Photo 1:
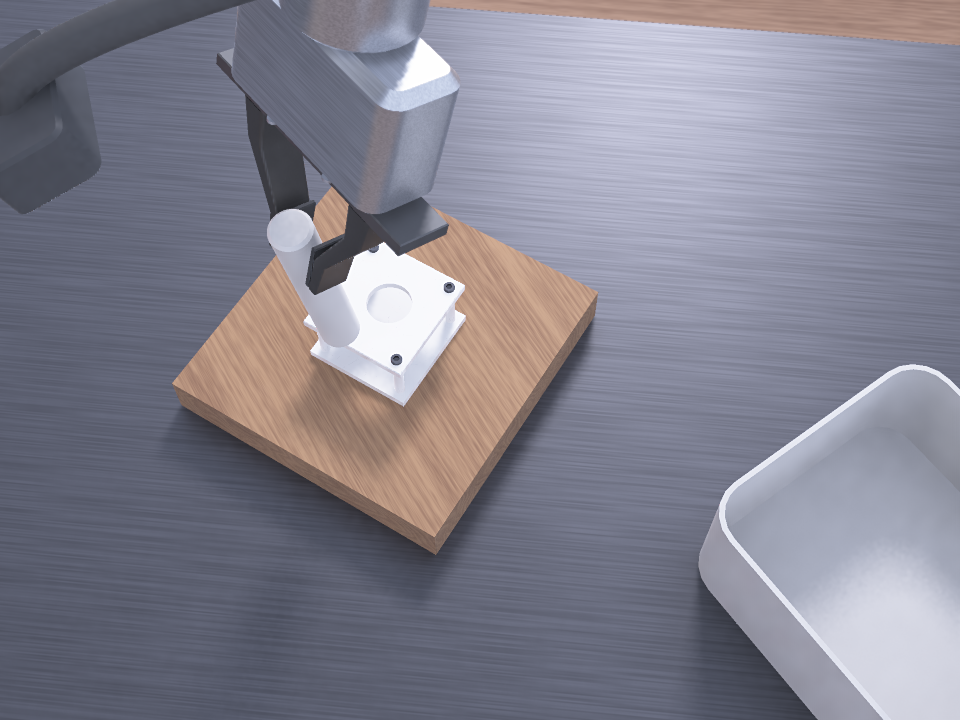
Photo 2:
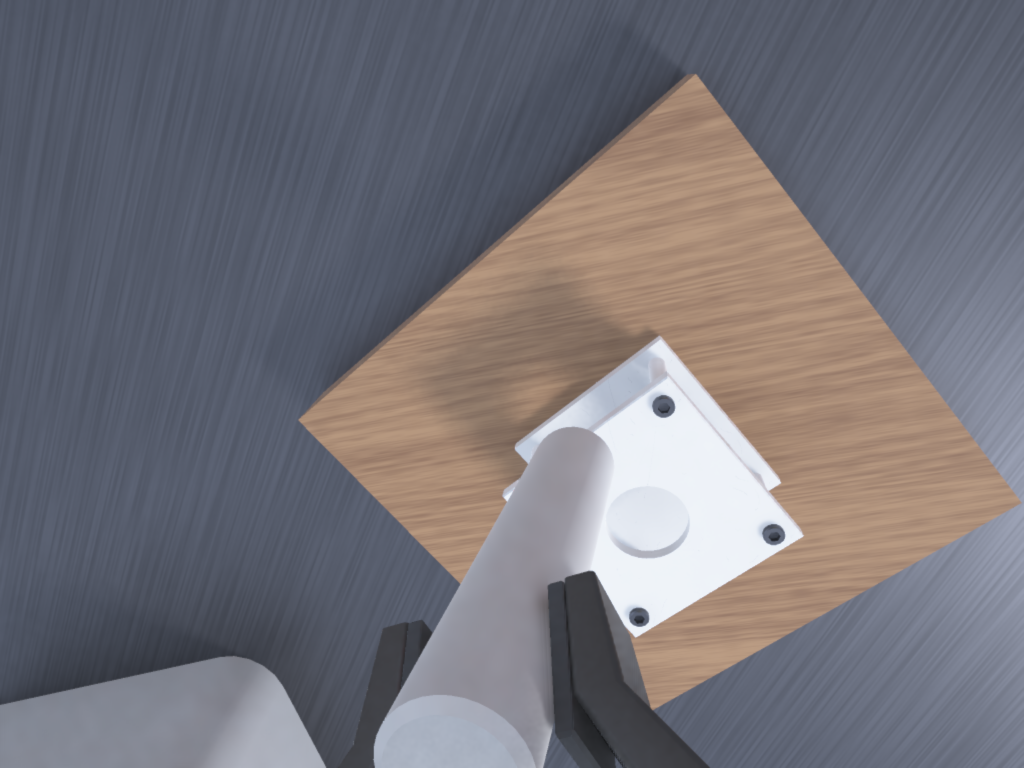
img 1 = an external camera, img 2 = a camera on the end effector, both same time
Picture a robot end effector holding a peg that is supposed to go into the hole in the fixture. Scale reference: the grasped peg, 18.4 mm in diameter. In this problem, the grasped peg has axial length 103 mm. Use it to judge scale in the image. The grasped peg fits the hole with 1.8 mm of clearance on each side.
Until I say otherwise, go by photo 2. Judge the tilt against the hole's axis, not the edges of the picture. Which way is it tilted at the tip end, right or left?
right

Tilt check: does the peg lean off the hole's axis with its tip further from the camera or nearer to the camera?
further

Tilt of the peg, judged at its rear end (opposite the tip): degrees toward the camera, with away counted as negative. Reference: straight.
8°

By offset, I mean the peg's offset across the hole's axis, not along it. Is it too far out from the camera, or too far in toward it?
Too far in toward the camera, 28 mm.

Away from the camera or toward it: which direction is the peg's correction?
Away from the camera.

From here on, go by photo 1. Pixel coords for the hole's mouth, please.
(389, 303)

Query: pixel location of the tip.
(340, 329)

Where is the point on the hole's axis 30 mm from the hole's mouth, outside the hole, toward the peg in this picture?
(385, 269)

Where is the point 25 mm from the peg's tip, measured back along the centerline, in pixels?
(329, 308)

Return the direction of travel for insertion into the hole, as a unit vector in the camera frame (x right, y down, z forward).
[0.00, 0.47, 0.88]

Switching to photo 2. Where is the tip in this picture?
(574, 463)

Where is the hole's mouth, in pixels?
(647, 523)

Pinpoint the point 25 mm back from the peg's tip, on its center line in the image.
(558, 504)

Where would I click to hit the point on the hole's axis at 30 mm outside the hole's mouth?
(653, 591)

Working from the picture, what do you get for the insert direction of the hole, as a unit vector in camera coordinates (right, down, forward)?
[0.12, -0.36, 0.92]

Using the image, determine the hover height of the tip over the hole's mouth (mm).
20

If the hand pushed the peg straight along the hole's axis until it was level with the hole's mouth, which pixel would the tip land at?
(578, 427)

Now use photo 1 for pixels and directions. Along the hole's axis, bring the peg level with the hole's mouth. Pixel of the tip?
(344, 351)
